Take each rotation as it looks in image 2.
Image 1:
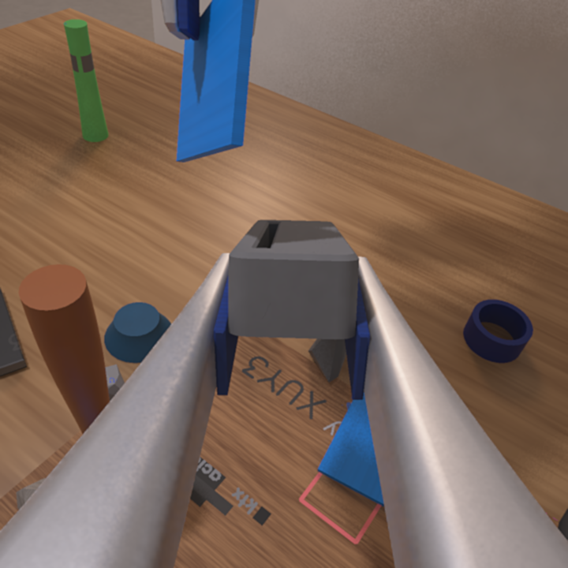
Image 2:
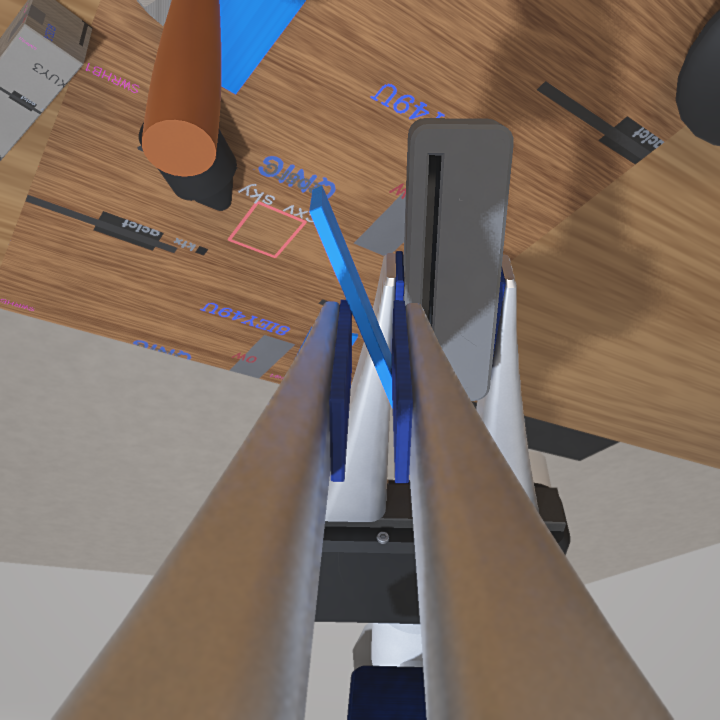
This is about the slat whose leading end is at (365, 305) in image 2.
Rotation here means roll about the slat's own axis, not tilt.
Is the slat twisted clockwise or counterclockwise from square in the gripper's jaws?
counterclockwise

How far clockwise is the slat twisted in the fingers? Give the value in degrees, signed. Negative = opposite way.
-22

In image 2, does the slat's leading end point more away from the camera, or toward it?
away
